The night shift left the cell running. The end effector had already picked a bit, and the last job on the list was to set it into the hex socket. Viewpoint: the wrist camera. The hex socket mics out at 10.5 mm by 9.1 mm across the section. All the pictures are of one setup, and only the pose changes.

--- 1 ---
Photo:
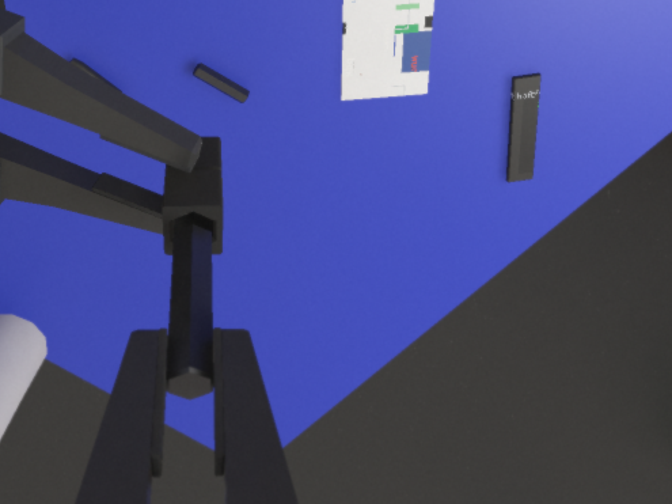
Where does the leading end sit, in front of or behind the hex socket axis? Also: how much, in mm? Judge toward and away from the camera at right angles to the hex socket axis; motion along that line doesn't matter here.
0 mm
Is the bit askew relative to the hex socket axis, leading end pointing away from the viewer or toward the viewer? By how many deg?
0°

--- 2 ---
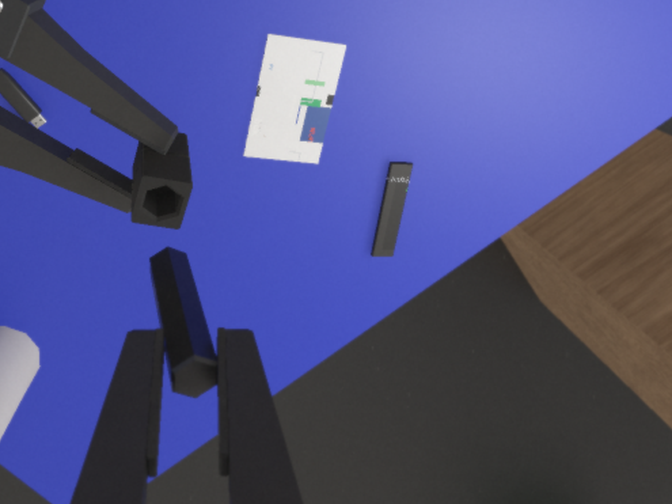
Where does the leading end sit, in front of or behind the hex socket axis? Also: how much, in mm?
In front, 2 mm
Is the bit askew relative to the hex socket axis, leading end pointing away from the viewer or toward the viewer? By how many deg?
Away, 8°

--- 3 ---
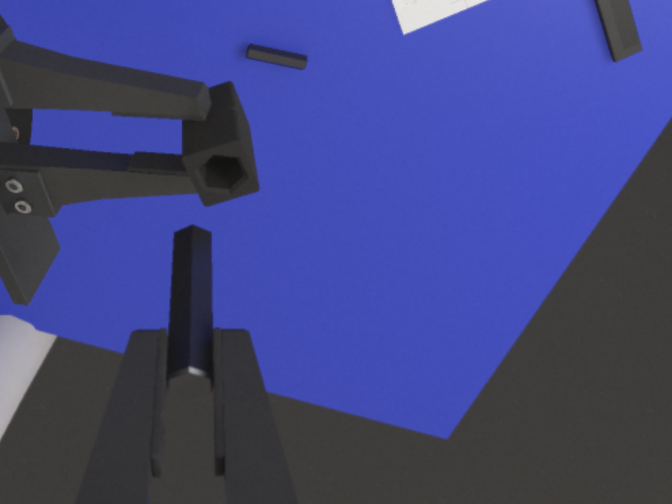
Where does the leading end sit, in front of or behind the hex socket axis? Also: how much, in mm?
Behind, 13 mm
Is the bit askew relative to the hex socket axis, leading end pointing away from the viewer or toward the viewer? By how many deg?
Toward, 2°

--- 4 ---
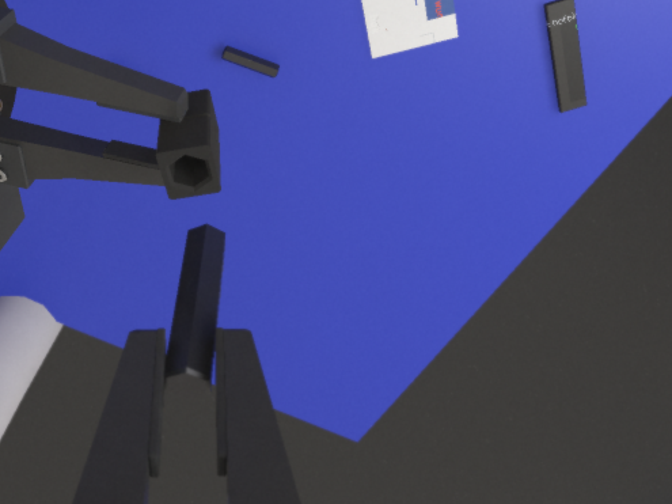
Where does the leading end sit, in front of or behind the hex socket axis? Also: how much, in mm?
Behind, 2 mm
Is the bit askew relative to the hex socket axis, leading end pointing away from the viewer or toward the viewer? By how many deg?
Toward, 1°

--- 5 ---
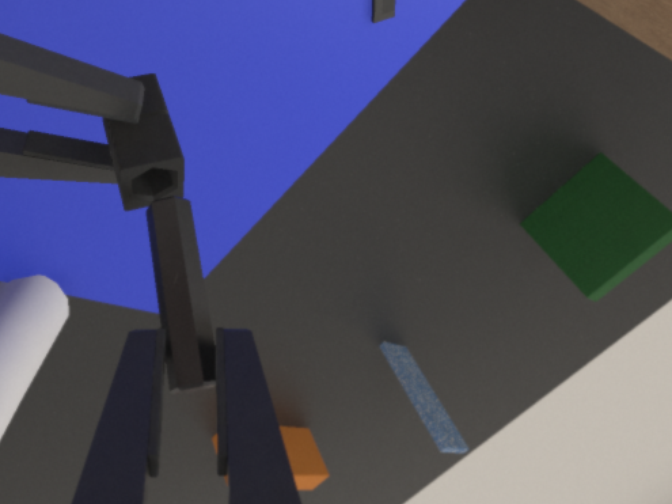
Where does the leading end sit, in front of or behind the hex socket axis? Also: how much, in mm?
0 mm
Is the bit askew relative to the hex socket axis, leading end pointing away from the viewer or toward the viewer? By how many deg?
Toward, 13°

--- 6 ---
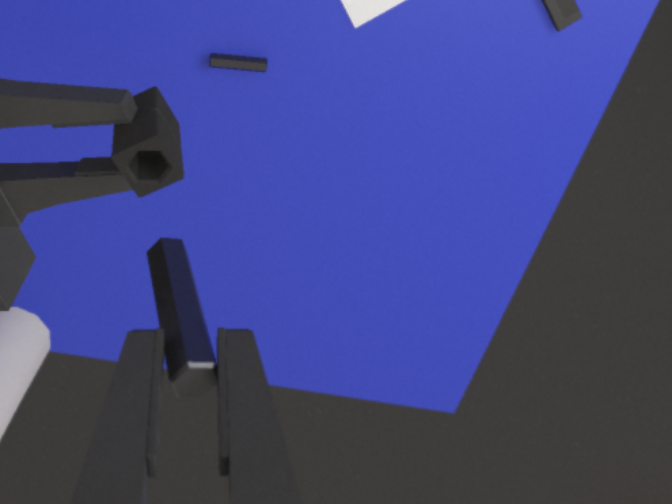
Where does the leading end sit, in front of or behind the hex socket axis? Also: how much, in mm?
Behind, 5 mm
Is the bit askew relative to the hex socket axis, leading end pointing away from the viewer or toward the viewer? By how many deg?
Away, 4°

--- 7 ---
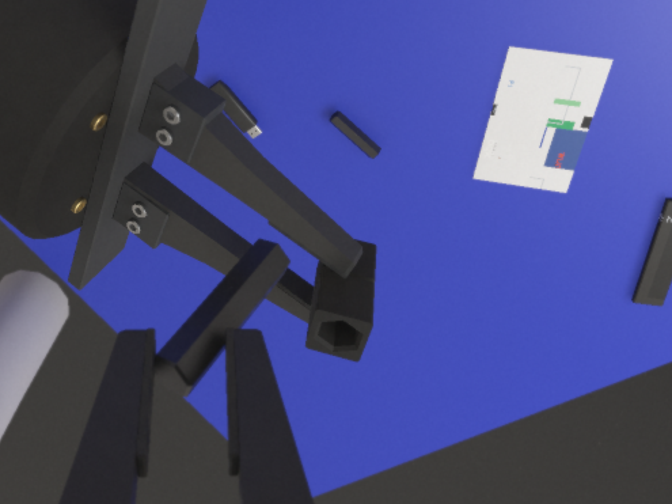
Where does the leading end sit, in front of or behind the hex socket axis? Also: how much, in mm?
In front, 27 mm
